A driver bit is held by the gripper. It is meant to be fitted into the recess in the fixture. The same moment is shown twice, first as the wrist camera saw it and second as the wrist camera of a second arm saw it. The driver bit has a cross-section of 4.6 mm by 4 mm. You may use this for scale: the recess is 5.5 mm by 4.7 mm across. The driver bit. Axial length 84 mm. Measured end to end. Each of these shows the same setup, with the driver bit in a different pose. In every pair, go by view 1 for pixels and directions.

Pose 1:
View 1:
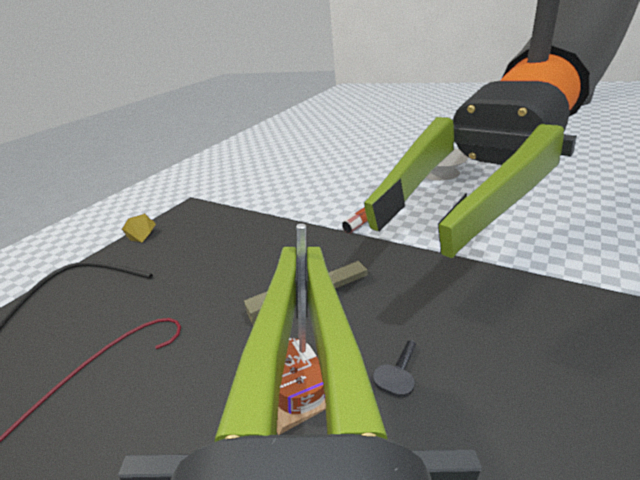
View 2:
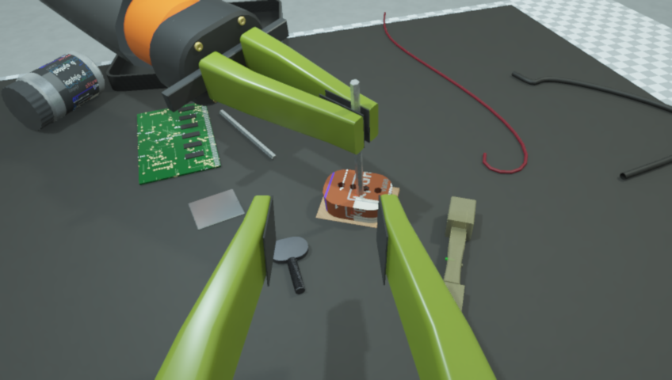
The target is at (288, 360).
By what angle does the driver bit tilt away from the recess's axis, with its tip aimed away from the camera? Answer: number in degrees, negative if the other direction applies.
0.0

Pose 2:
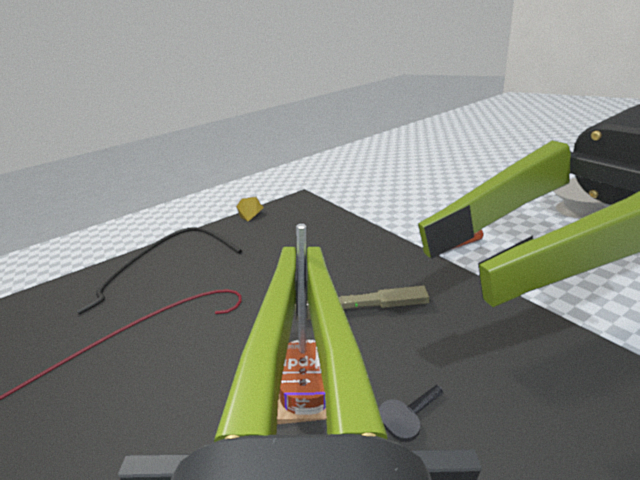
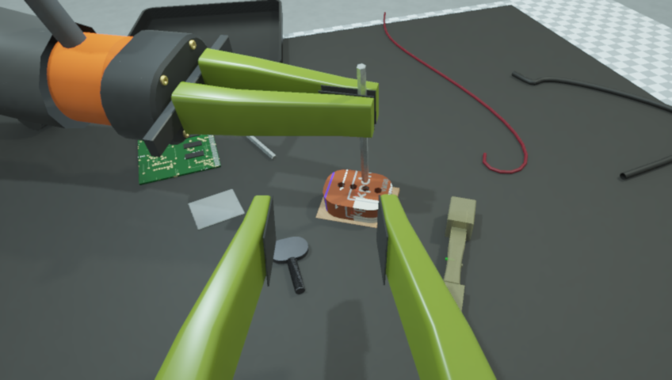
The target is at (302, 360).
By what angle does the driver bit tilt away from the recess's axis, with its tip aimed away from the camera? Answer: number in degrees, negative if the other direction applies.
0.0
